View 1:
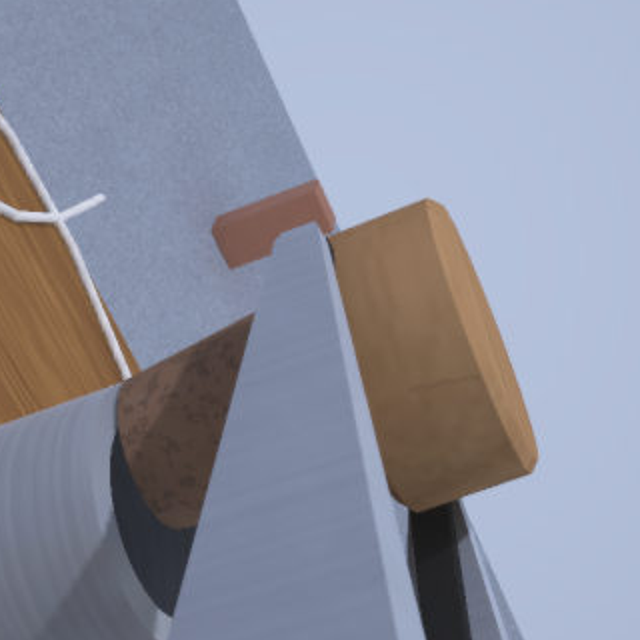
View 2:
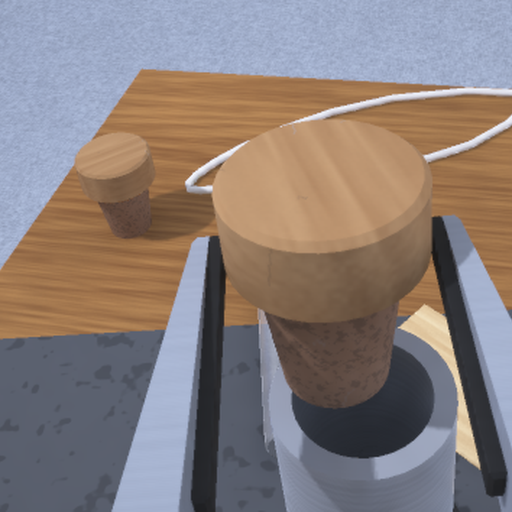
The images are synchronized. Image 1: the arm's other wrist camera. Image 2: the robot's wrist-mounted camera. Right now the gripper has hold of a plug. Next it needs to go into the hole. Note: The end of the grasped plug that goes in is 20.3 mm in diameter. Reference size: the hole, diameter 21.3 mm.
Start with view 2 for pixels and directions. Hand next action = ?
Tilt the plug's rear end 2.7 degrees toward the camera, pivoting on its tip. Shift the plug 3.6 mm right and 5.3 mm toward the camera. Then guide it straight in.
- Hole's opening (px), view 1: (164, 515)
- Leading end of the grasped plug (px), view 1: (156, 452)
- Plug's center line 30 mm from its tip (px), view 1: (429, 352)
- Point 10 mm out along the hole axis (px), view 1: (253, 486)
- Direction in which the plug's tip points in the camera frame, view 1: [-0.92, 0.35, 0.17]
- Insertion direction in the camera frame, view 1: [-0.92, 0.33, 0.21]
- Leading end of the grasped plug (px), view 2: (336, 365)
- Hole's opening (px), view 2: (362, 394)
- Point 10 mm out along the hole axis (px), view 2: (359, 350)
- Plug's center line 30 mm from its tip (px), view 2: (324, 212)
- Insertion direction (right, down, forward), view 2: [0.08, 0.79, 0.61]
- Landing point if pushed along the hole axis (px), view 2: (336, 367)
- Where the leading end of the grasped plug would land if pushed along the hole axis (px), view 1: (152, 453)
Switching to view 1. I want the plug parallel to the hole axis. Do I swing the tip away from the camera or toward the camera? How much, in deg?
Away, 2.3 degrees
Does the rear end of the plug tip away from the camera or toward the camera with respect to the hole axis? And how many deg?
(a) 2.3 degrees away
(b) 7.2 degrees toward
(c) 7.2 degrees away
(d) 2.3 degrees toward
a
